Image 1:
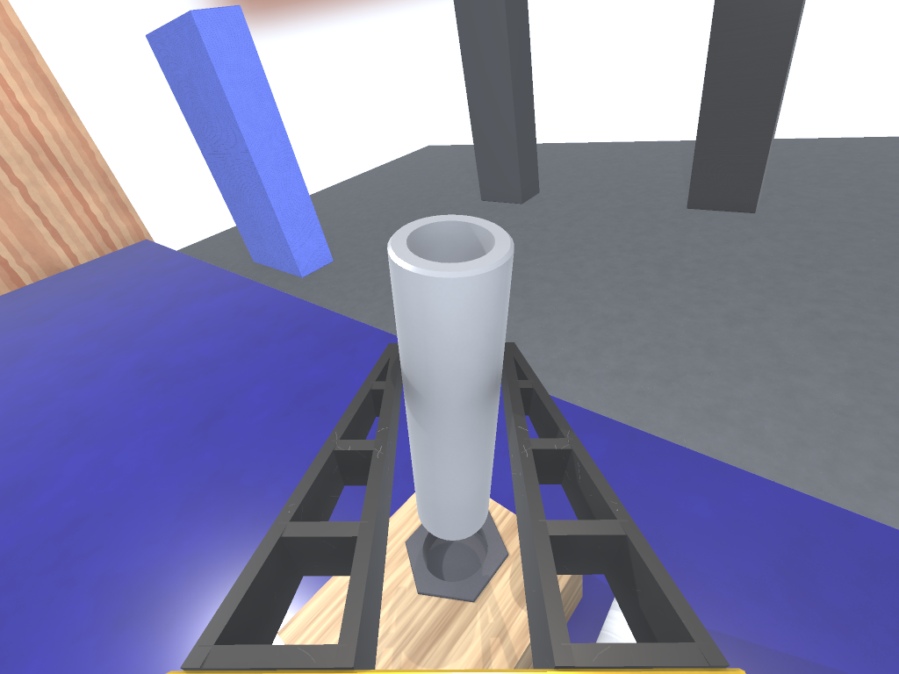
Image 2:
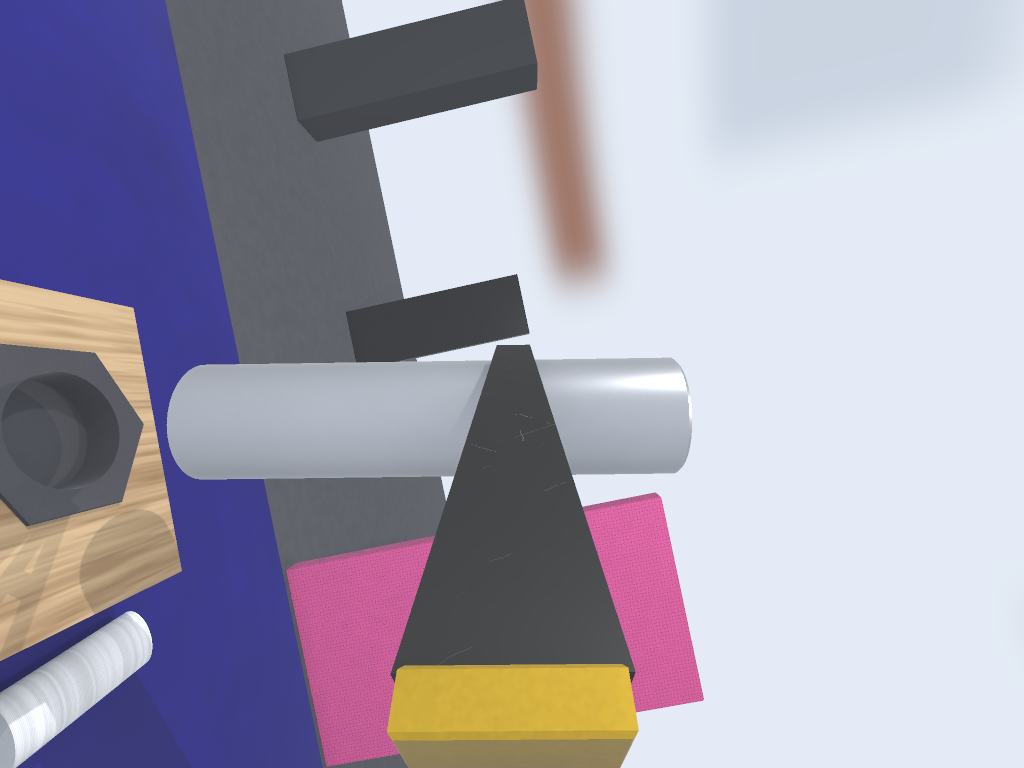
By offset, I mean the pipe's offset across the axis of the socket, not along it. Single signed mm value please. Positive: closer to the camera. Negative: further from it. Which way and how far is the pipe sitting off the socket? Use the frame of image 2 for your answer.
-1.7
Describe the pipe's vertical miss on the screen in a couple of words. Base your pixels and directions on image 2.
Too far down
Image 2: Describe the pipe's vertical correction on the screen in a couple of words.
Move it up
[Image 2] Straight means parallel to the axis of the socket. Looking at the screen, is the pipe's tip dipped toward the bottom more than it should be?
No
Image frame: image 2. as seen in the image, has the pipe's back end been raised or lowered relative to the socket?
it's been lowered.
